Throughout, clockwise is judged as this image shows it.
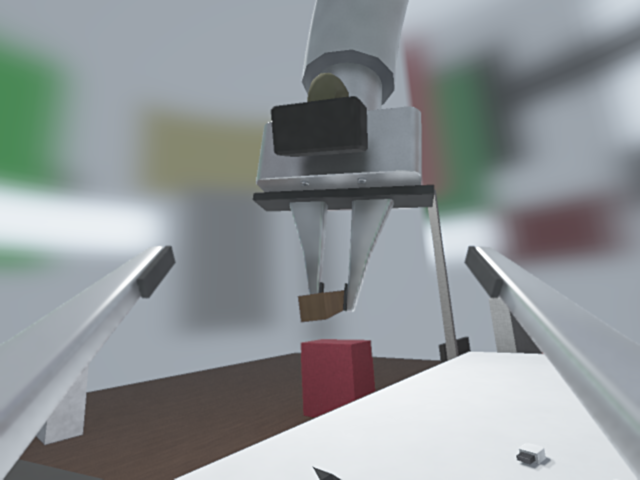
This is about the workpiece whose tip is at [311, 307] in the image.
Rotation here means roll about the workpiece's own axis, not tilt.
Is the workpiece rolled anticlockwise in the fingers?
yes

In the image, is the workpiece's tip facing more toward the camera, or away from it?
toward

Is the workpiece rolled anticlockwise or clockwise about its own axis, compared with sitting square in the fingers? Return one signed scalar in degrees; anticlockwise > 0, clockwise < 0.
10
